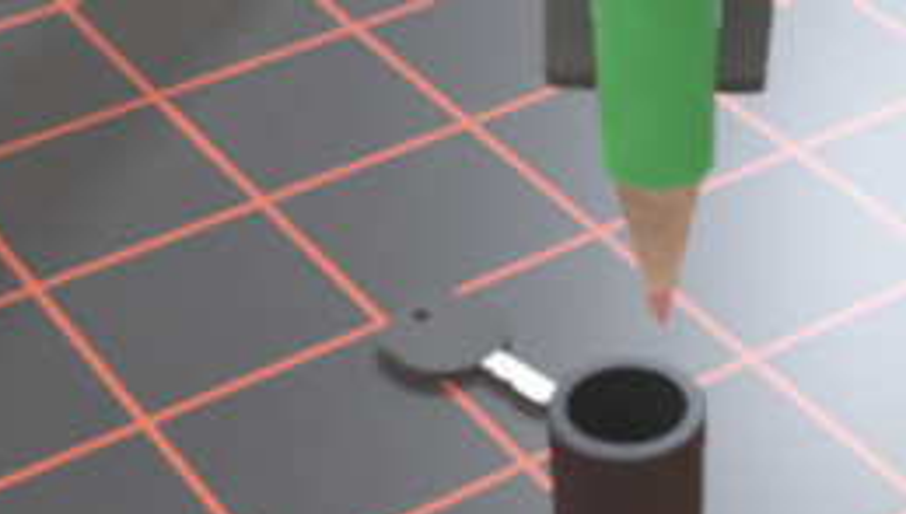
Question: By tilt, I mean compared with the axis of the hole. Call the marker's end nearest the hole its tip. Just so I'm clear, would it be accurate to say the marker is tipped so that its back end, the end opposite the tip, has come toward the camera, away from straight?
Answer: No
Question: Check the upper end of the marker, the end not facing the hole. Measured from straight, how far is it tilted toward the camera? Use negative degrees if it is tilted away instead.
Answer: -2°
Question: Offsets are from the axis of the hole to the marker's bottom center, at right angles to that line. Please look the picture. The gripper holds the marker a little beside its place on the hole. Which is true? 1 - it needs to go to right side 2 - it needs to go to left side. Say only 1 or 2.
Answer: 2
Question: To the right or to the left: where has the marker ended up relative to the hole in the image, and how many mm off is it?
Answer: To the right, 5.4 mm
